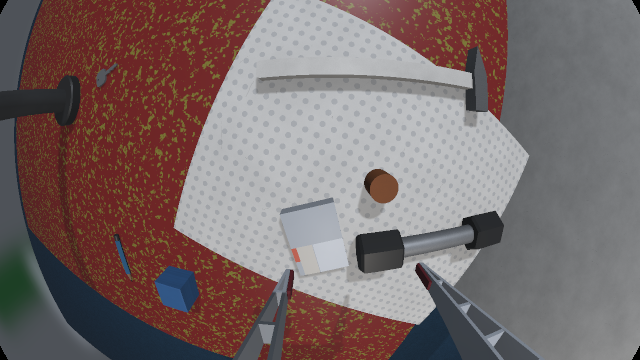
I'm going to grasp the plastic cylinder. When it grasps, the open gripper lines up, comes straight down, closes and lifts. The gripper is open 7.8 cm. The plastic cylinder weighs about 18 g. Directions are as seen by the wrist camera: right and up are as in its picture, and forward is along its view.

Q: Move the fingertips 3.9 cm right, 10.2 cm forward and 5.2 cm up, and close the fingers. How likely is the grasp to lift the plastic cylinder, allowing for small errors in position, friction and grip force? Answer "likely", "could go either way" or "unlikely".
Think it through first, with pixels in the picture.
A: Open fingertips: [342, 184] and [411, 183]
Their height above the table: 1.0 cm
Way in: clear.
The fingers overlap it by 1.8 cm from their tips.
Width at the pads: 2.9 cm
Once gripped, the pads press on it head-on.
Weight: about 18 g
Center of mass: [380, 185], 0.1 cm horizontally from the middle of where it's gripped
The pads can hold that.
Answer: likely

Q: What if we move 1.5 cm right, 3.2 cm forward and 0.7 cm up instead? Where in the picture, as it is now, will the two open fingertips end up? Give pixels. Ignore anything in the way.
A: [318, 247] and [417, 242]

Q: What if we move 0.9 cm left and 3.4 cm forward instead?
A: [287, 254] and [388, 252]

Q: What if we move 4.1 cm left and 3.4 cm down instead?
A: [237, 311] and [352, 315]

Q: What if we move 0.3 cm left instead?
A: [288, 272] and [411, 267]
